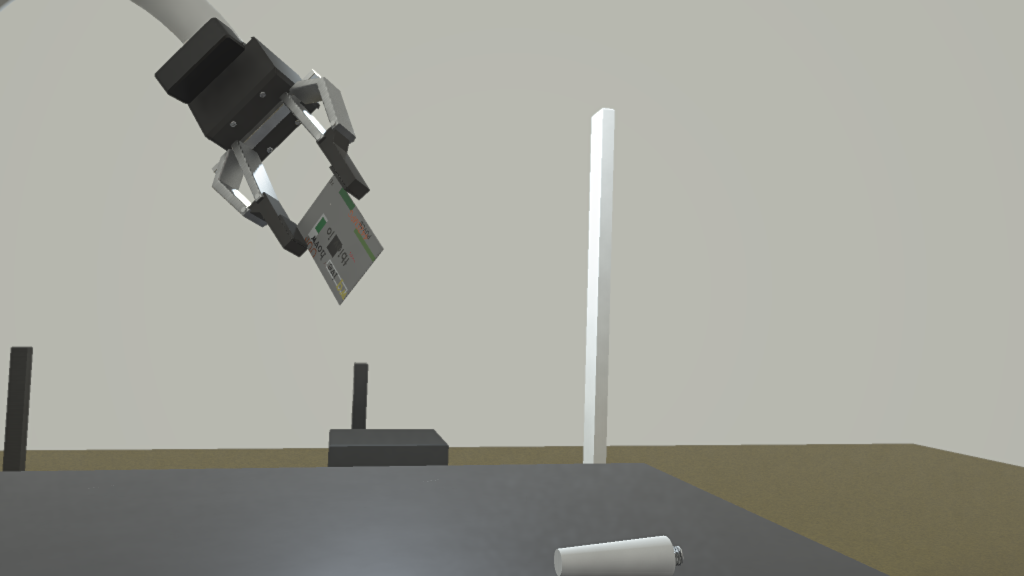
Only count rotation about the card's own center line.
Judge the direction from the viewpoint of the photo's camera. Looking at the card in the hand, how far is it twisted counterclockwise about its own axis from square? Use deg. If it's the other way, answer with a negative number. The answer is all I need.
14

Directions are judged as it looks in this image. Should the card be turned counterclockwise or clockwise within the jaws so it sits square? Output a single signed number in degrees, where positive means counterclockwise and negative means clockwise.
-14
